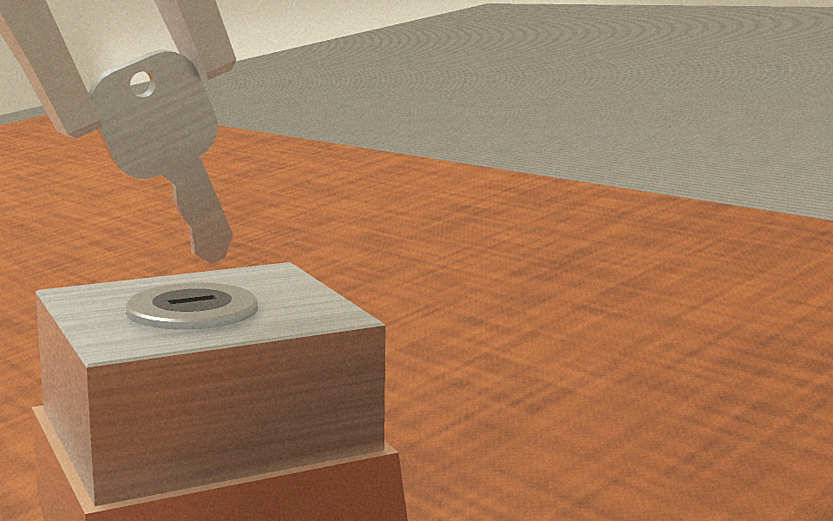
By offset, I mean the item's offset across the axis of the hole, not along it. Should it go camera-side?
No.

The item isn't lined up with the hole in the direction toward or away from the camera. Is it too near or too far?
Too near

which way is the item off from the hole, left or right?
right

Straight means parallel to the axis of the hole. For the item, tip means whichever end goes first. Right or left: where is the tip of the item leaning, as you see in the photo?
right

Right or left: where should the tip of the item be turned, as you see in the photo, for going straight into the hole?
left

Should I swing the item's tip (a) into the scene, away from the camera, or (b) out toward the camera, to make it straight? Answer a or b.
b

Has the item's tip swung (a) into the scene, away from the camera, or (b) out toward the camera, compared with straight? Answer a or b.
a
